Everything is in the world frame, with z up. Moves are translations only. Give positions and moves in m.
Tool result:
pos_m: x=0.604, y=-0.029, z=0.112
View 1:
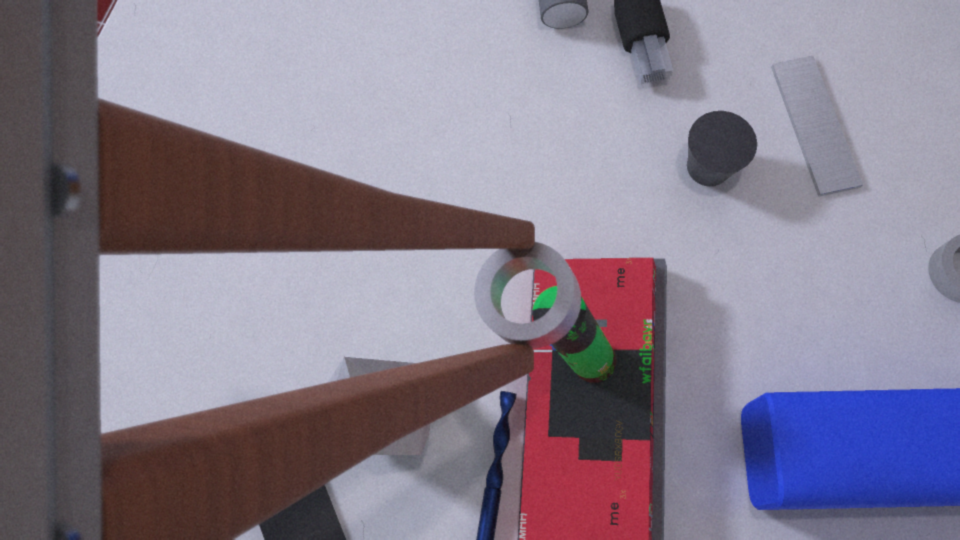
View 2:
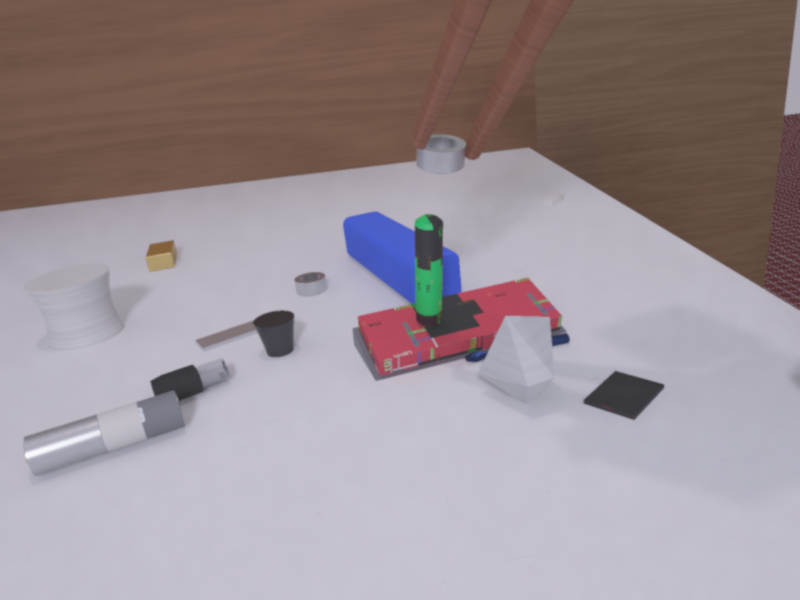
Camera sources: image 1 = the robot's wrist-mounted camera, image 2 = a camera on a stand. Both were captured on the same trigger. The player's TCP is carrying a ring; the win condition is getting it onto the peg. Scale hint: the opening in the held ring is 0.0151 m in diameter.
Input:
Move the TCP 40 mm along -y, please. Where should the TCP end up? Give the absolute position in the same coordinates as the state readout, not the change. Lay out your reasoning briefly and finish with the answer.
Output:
Now at x=0.604, y=-0.029, z=0.112
Move by x=0.000, y=-0.040, z=0.000
x: 0.604 + 0.000 = 0.604
y: -0.029 - 0.040 = -0.069
z: 0.112 + 0.000 = 0.112
Answer: x=0.604, y=-0.069, z=0.112
